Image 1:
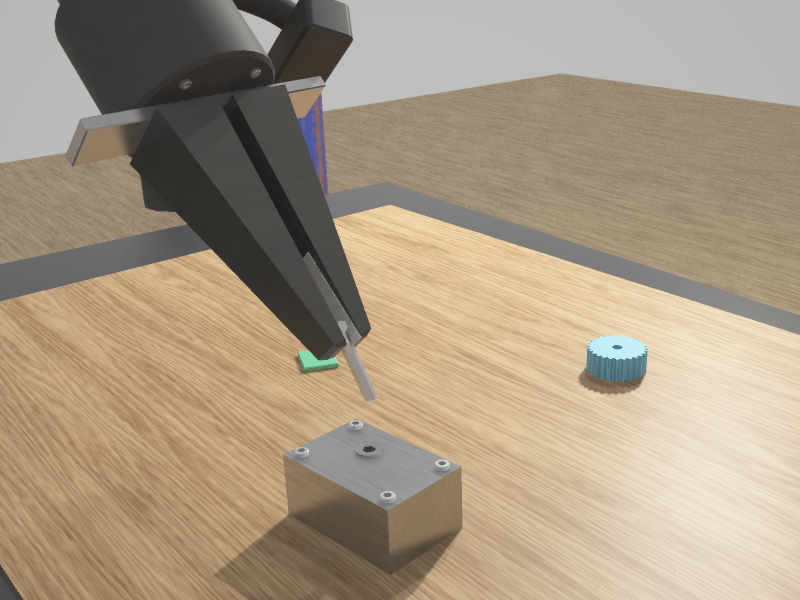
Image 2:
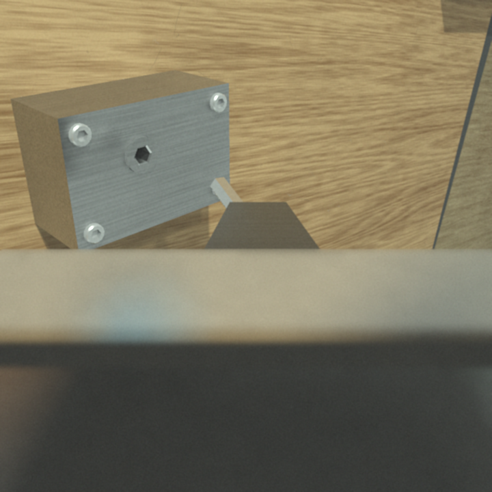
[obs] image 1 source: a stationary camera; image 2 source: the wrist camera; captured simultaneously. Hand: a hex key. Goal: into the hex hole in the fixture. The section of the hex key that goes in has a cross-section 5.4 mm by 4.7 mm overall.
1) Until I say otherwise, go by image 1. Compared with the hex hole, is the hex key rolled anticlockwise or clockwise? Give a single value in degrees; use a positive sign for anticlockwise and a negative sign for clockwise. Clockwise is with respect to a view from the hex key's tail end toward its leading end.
0
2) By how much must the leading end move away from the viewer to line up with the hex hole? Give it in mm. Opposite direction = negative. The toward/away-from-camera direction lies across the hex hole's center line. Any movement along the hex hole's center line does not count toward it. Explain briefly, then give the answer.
Image 1: leading end at (371, 399), hex hole at (368, 448)
Image 2: leading end at (218, 184), hex hole at (143, 155)
Let g be the gap along the axis, d the offset away from image 1's camera, and s the offset to the right in image 1
s ≈ 2.2 mm
In image 1 it looks 19.4 mm out along the axis: 0.87 g + 0.5 d = 19.4
In image 2 it looks 22.7 mm out along the axis: 0.61 g - 0.78 d + 0.13 s = 22.7
Solving: g = 26.8 mm, d = -7.8 mm
So: 7.8
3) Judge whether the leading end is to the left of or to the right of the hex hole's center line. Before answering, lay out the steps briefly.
Leading end at (371, 399), hex hole at (368, 448)
Gap along the axis ≈ 26.7 mm
Pushed straight in, it lands at (374, 457)
Its miss has a component of 5.3 px to the right
Scale that way ≈ 2.42 px/mm
Offset = 5.3 / 2.42 = 2.2 mm
So: Right
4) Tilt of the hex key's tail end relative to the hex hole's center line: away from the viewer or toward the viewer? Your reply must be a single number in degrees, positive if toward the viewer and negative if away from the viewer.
-7
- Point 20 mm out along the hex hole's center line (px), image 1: (366, 405)
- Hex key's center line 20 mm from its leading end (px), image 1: (351, 355)
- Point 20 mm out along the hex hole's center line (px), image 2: (183, 172)
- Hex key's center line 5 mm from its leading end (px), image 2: (225, 193)
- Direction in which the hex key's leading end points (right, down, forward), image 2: [-0.42, -0.59, 0.68]
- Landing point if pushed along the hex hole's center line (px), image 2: (162, 160)
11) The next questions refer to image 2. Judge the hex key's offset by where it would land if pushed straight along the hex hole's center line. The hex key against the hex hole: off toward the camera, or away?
away
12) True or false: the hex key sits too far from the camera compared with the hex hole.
True
